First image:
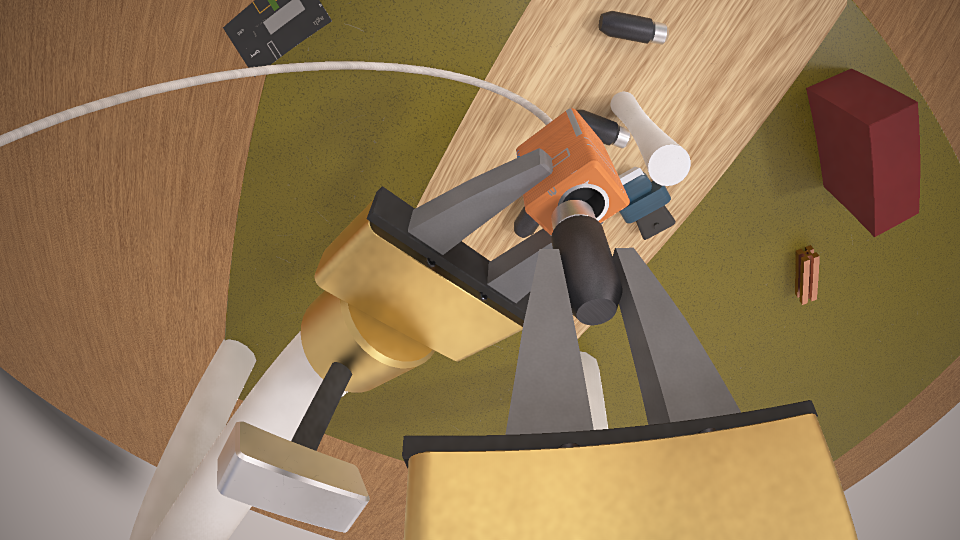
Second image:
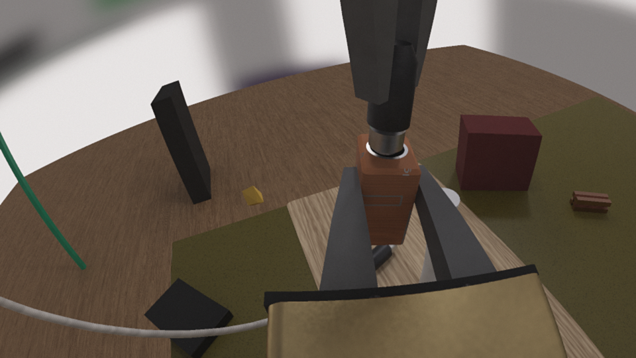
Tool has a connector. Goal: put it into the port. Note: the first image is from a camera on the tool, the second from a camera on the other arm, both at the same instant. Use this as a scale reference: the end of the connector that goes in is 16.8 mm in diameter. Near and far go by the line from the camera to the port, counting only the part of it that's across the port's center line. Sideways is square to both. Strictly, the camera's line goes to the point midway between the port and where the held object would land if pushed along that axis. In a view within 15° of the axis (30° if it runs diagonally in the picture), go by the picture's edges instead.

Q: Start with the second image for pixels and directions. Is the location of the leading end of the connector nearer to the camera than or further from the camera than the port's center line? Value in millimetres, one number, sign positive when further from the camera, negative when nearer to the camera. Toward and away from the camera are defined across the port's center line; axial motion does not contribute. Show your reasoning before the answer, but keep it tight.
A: The second image: tip at (385, 148), port at (387, 147)
The first image: tip at (571, 213), port at (583, 205)
Let g be the gap along the axis, d the offset away from the second image's camera, and s the offset to the right in the second image
s ≈ -1.0 mm
In the second image it looks -0.4 mm out along the axis: 0.86 g + 0.51 d = -0.4
In the first image it looks -5.4 mm across the axis (right is positive): 0.99 d + 0.14 s = -5.4
Solving: g = 2.7 mm, d = -5.3 mm
Answer: -5.3
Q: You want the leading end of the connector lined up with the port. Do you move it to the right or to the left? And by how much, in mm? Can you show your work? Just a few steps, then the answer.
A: Tip at (385, 148), port at (387, 147)
Gap along the axis ≈ 2.7 mm
Pushed straight in, it lands at (384, 153)
Its miss has a component of 2.0 px to the left
Scale that way ≈ 2.04 px/mm
Offset = 2.0 / 2.04 = 1.0 mm
Answer: right, 1.0 mm
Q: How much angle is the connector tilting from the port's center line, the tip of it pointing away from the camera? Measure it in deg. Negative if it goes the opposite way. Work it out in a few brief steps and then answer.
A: If it were straight, the connector would be seen about 59° from end-on
It's seen about 59° from end-on
Its back end leans 59 - 59 = 0°
Answer: 0
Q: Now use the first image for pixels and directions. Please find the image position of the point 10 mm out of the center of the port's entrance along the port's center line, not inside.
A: (588, 221)
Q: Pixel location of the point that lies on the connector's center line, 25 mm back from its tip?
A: (583, 256)
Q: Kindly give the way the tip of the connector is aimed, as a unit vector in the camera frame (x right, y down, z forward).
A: [-0.01, -0.70, 0.72]
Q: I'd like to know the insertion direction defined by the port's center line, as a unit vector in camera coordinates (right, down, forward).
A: [-0.01, -0.70, 0.72]
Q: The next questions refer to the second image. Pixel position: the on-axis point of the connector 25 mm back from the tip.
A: (390, 99)
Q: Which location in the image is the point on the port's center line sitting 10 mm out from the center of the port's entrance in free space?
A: (389, 129)
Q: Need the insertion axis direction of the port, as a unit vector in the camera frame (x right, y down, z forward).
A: [0.01, 0.79, 0.61]
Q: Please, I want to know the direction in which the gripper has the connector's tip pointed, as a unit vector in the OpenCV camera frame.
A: [0.01, 0.79, 0.61]
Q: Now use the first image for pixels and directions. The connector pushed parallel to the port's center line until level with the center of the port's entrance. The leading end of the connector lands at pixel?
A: (570, 209)
